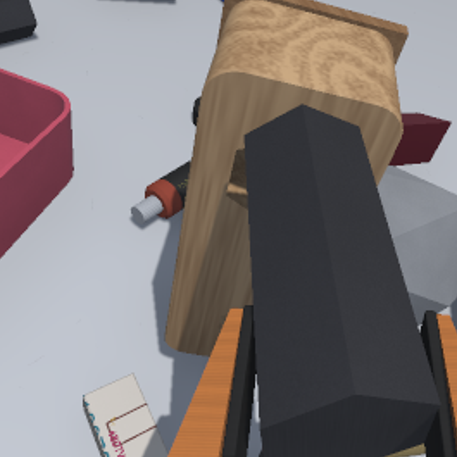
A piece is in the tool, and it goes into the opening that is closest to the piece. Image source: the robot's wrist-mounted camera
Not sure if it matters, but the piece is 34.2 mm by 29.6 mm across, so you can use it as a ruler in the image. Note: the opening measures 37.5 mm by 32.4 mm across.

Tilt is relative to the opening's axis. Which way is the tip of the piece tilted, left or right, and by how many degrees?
Left, 10 degrees
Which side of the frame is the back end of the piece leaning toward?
Right
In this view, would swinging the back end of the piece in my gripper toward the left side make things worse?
No
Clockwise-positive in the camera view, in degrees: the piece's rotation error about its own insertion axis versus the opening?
-14°
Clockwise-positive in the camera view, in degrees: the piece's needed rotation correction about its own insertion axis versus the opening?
14°
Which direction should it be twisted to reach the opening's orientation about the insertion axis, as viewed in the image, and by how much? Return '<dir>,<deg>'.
clockwise,14
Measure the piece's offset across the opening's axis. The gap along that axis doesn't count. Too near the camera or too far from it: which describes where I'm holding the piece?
Too near the camera.
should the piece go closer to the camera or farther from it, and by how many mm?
farther from the camera, 16.1 mm
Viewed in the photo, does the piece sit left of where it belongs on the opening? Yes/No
No
